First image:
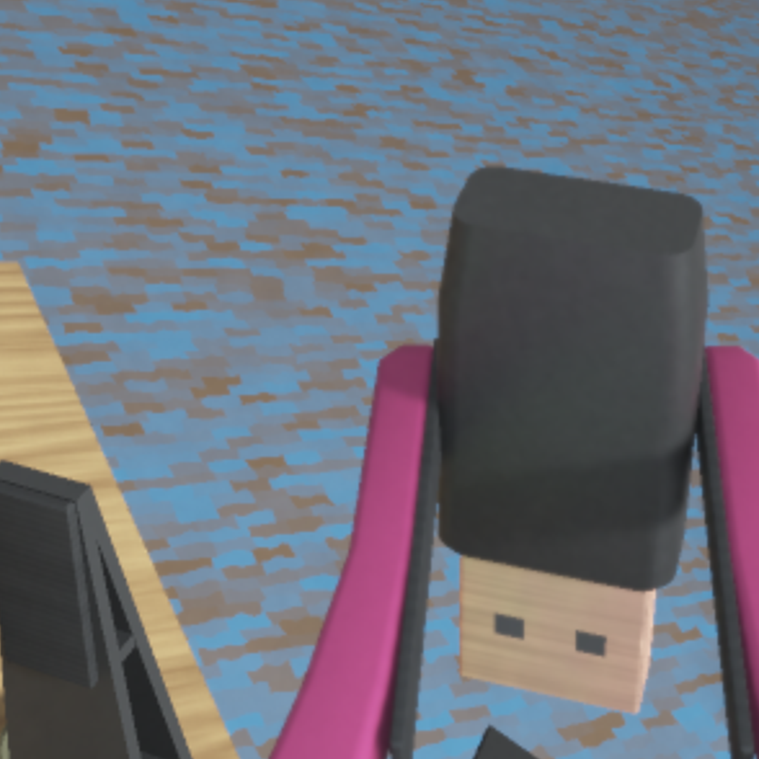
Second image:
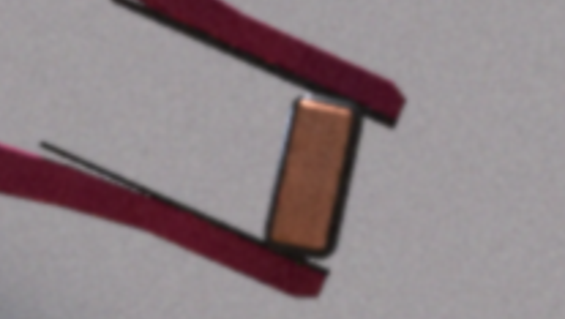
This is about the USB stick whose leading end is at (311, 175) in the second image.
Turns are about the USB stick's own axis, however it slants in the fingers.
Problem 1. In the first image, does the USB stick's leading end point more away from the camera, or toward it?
away
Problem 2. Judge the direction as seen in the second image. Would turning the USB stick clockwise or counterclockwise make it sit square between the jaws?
clockwise
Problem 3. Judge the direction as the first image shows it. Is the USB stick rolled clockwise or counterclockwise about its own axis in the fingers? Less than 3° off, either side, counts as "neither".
clockwise
